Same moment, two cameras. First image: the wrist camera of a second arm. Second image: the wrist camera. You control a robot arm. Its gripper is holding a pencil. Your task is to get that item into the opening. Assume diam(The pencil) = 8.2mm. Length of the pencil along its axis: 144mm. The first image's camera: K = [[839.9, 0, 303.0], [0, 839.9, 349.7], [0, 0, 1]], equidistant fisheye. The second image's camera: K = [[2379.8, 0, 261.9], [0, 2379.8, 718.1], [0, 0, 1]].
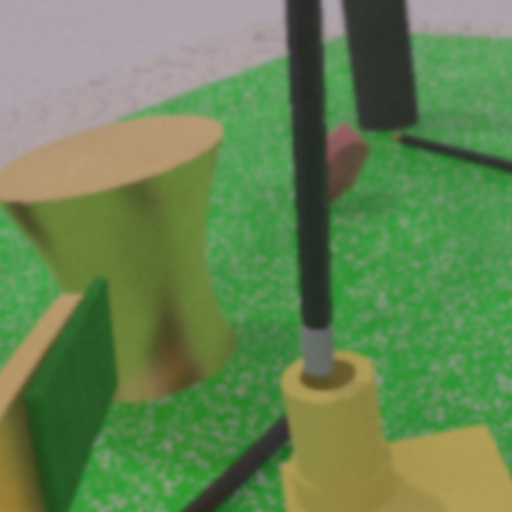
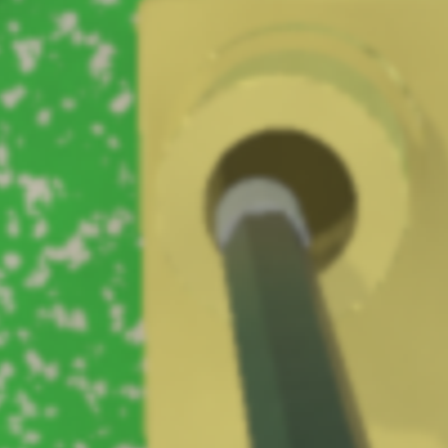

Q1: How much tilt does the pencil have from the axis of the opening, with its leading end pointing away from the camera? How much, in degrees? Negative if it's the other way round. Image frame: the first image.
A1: +2.2

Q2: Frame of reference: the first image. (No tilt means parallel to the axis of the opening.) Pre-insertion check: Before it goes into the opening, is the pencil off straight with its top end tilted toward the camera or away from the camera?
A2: Its top end is tilted 2.2° toward the camera.

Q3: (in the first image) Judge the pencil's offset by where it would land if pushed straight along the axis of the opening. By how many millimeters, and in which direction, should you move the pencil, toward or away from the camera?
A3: 1 mm away from the camera

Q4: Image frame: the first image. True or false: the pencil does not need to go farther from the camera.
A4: False
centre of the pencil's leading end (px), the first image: (318, 369)
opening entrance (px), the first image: (327, 374)
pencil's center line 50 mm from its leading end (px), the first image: (311, 193)
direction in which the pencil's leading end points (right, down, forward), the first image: [0.04, 0.84, 0.54]
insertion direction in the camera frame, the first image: [0.14, 0.85, 0.51]
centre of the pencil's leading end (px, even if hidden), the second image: (257, 220)
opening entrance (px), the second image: (280, 207)
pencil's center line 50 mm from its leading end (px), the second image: (286, 344)
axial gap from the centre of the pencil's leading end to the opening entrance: 3 mm
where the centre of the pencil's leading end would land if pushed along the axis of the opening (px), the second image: (259, 216)
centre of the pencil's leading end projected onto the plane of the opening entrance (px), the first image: (320, 377)

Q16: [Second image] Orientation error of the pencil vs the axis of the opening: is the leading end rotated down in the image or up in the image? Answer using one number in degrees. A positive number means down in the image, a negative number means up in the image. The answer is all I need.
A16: -2.4
